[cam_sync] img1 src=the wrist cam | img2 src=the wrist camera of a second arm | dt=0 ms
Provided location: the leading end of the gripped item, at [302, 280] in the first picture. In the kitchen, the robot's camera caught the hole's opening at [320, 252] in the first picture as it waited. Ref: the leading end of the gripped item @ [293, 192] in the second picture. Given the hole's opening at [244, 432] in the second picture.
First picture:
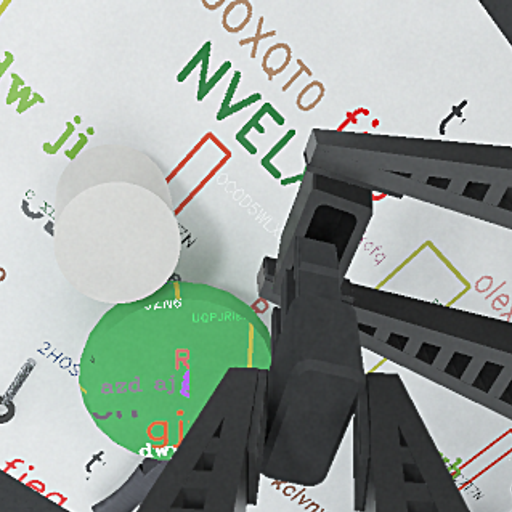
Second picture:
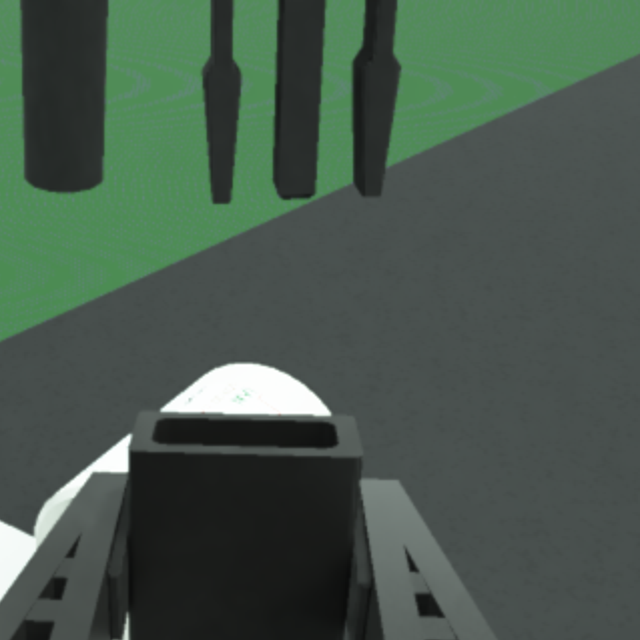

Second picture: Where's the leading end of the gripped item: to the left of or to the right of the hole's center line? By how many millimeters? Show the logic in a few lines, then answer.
Tip at [293, 192], hole at [244, 432]
Gap along the axis ≈ 22.5 mm
Pushed straight in, it lands at [278, 420]
Its miss has a component of 33.8 px to the right
Scale that way ≈ 9.86 px/mm
Offset = 33.8 / 9.86 = 3.4 mm
Answer: Right, 3.4 mm
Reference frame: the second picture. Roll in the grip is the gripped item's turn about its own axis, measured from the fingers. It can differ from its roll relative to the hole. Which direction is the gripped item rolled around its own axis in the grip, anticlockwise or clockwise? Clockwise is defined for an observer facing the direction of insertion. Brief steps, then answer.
Across its tip, its midline runs from [211, 195] to [375, 188]
Square in the fingers, that would run from [214, 200] to [370, 184]
So it's rolled about 15° clockwise
Answer: Clockwise
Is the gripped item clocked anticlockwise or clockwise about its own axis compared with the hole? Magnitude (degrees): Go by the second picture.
Anticlockwise, 4 deg
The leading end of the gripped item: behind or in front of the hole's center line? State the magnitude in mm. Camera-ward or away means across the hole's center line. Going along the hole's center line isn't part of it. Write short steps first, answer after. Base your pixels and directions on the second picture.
The second picture: tip at [293, 192], hole at [244, 432]
The first picture: tip at [302, 280], hole at [320, 252]
Let g be the gap along the axis, d the offset away from the second picture's camera, and s the offset to the right in the second picture
s ≈ 3.4 mm
In the second picture it looks 22.5 mm out along the axis: 0.94 g + 0.33 d - 0.01 s = 22.5
In the first picture it looks -2.7 mm across the axis (right is positive): -0.95 d + 0.32 s = -2.7
Solving: g = 22.6 mm, d = 4.0 mm
Answer: Behind, 4.0 mm
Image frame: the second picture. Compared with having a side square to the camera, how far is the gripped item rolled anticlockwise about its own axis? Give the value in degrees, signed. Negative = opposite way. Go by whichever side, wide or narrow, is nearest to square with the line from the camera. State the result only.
6
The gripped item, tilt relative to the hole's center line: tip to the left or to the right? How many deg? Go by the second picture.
Right, 1 deg
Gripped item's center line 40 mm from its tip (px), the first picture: [309, 421]
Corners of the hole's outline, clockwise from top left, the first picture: [318, 201], [359, 216], [323, 300], [284, 286]
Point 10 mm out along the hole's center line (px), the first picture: [319, 274]
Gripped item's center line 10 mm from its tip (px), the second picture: [298, 75]
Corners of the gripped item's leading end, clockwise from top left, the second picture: [210, 187], [370, 180], [381, 196], [212, 204]
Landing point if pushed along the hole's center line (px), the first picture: [308, 229]
